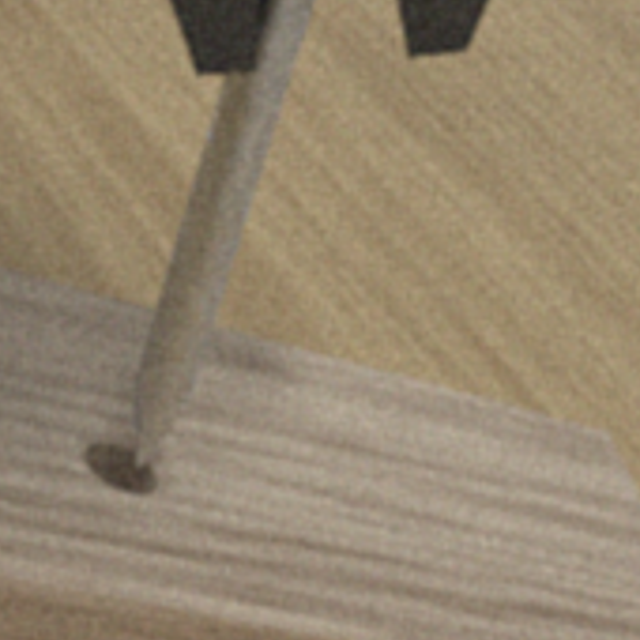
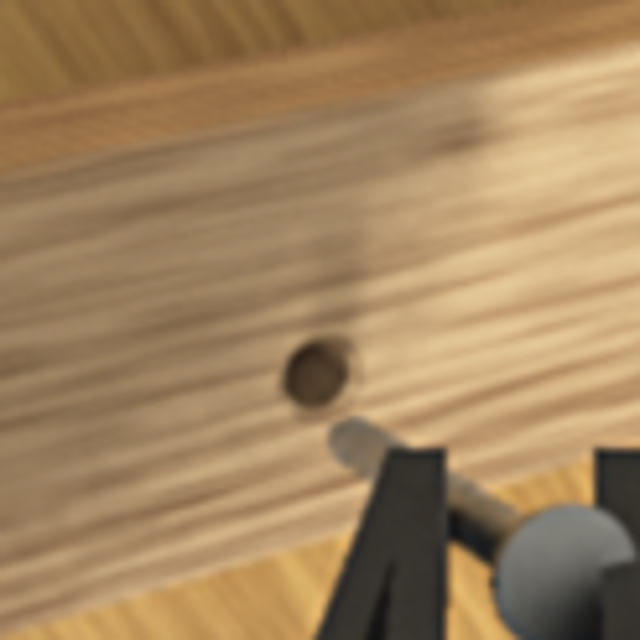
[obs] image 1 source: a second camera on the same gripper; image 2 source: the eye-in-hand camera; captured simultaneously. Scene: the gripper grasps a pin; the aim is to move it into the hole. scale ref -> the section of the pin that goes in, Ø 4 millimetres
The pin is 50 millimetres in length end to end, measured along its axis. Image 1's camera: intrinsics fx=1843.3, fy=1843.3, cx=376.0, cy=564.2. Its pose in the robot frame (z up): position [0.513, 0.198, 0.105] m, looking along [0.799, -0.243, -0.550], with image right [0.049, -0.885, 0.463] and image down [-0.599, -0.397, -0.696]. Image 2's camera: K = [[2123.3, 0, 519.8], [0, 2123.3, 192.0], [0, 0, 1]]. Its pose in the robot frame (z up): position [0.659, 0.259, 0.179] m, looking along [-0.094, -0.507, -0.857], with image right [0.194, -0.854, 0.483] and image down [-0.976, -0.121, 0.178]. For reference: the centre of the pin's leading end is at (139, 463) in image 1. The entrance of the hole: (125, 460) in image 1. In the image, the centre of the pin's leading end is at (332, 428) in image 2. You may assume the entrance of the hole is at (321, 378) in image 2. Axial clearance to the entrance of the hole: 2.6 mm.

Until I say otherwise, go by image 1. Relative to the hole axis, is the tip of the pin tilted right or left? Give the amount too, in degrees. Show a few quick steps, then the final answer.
Tip at (139, 463)
30 mm back along its center line: (258, 73)
If it were straight, that would be at (326, 117)
The difference has a component of 81.5 px left
At about 16.04 px/mm, that's 81.5 / 16.04 = 5.1 mm
Its tail end leans asin(5.1 / 30) = 10° that way, so its tip points right
=> right, 10°
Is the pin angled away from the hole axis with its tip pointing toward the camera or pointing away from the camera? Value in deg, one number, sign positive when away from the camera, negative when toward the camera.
-4
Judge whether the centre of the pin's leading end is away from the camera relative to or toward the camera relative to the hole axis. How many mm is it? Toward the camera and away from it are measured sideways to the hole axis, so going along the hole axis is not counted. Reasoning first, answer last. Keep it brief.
Image 1: tip at (139, 463), hole at (125, 460)
Image 2: tip at (332, 428), hole at (321, 378)
Let g be the gap along the axis, d the offset away from image 1's camera, and s the offset to the right in image 1
s ≈ 1.0 mm
In image 1 it looks 0.2 mm out along the axis: 0.82 g + 0.57 d = 0.2
In image 2 it looks 2.9 mm across the axis (down is positive): -0.96 d - 0.29 s = 2.9
Solving: g = 2.6 mm, d = -3.3 mm
=> toward, 3.3 mm
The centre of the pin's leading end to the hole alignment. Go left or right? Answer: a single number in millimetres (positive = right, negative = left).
-1.0
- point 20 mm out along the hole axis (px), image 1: (239, 246)
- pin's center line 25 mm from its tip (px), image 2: (431, 492)
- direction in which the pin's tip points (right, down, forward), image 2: [-0.35, -0.07, 0.93]
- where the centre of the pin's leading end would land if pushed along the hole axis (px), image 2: (319, 419)
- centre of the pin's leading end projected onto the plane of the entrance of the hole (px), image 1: (125, 489)
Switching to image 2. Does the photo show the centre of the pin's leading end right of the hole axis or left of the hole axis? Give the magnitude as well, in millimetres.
left, 0.2 mm
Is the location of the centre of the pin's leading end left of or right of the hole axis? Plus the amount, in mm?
left, 0.2 mm
